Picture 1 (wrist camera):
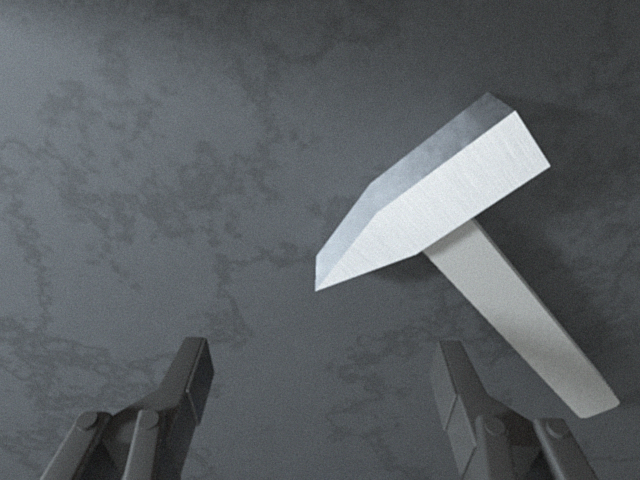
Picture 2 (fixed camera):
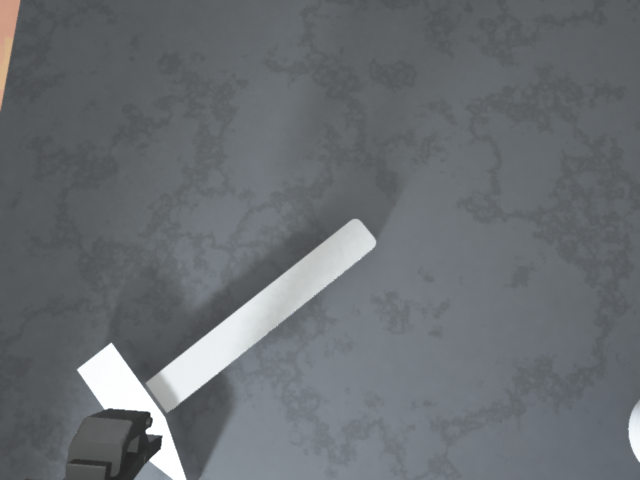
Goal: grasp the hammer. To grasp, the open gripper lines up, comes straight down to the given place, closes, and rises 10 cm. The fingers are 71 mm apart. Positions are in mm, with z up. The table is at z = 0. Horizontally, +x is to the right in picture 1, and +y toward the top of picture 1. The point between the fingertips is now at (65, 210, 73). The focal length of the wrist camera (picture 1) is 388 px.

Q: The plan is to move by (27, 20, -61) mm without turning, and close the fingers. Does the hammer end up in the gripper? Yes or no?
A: No

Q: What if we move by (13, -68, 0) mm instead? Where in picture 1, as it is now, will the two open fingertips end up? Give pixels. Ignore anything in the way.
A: (268, 464) and (438, 467)

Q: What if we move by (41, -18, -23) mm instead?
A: (336, 339) and (517, 341)

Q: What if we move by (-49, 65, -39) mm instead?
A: (52, 114) and (280, 116)

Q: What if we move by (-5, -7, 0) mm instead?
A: (199, 368) and (415, 371)

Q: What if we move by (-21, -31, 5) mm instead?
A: (160, 425) and (361, 428)

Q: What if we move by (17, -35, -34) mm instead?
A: (280, 347) and (441, 349)

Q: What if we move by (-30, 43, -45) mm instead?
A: (138, 172) and (337, 174)
